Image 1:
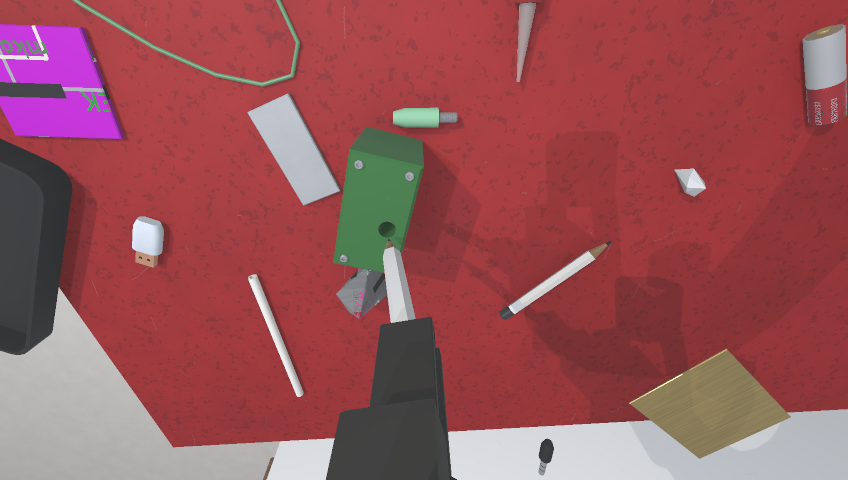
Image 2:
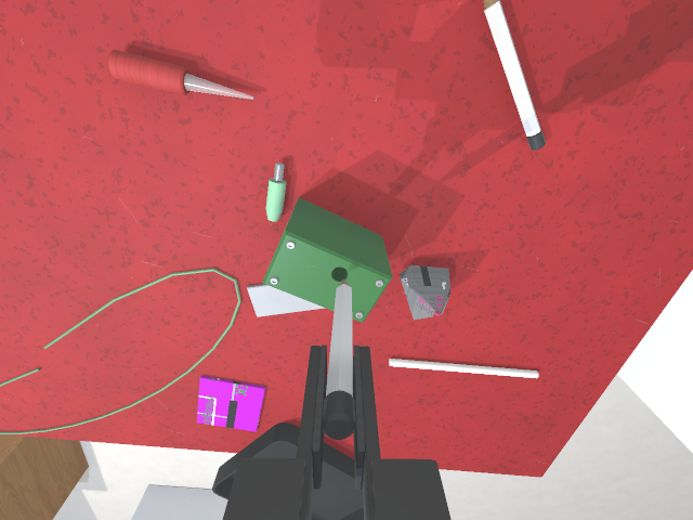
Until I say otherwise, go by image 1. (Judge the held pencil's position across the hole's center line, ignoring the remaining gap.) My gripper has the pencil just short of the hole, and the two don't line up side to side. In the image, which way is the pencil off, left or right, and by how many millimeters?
Right, 1.6 mm

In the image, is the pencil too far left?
No

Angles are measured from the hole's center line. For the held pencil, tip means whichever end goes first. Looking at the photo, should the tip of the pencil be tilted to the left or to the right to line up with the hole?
To the right.

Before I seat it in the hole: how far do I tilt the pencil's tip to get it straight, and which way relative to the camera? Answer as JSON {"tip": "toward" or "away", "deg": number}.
{"tip": "toward", "deg": 4}

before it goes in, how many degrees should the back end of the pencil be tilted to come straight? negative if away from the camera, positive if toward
-4°

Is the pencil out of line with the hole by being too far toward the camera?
No

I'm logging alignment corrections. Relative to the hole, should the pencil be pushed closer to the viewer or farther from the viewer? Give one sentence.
It should be pushed closer to the viewer.
